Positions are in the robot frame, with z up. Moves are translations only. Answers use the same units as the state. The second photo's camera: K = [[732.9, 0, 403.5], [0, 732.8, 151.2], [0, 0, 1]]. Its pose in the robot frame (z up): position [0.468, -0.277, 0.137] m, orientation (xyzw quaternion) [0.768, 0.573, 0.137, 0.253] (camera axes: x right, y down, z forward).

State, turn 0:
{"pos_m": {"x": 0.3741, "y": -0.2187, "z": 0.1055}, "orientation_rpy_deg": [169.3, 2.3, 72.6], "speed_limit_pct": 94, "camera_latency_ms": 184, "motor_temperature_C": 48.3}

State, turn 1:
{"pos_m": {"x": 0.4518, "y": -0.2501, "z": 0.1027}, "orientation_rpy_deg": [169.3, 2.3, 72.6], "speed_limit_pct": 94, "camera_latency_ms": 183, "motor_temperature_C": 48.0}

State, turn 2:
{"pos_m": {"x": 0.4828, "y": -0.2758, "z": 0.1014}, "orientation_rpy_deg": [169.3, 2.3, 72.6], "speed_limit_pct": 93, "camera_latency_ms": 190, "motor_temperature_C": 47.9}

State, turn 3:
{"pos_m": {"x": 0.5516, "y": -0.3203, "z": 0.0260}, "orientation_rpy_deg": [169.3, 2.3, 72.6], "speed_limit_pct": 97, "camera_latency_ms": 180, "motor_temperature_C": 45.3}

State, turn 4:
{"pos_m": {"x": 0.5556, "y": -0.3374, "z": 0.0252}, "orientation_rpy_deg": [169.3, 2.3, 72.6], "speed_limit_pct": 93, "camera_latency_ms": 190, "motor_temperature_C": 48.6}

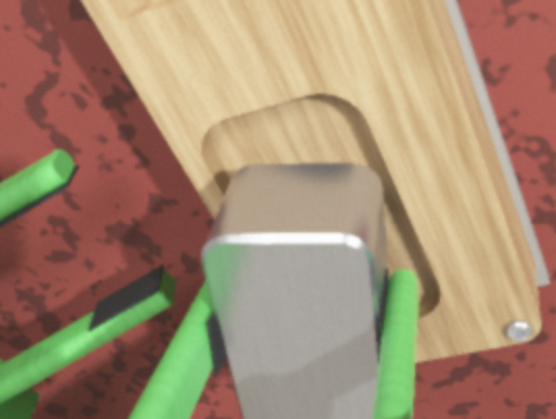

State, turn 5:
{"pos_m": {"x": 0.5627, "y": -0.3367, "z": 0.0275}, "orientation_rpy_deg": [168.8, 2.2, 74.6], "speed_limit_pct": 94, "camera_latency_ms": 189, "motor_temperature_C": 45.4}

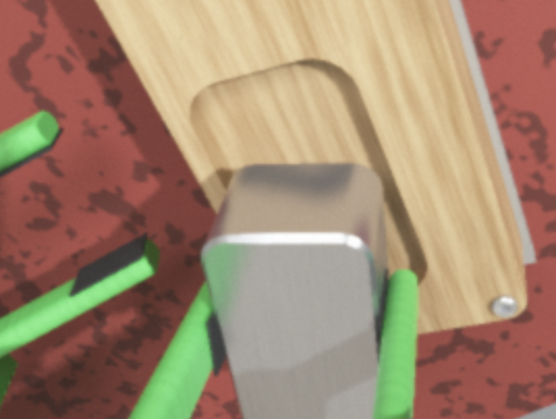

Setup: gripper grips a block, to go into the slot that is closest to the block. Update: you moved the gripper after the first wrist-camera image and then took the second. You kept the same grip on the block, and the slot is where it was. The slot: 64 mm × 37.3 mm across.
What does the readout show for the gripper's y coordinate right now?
-0.3367
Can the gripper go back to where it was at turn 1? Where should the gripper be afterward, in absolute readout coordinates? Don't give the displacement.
{"x": 0.4518, "y": -0.2501, "z": 0.1027}
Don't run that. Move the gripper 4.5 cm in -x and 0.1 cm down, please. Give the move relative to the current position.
{"x": -0.0450, "y": 0.0000, "z": -0.0010}
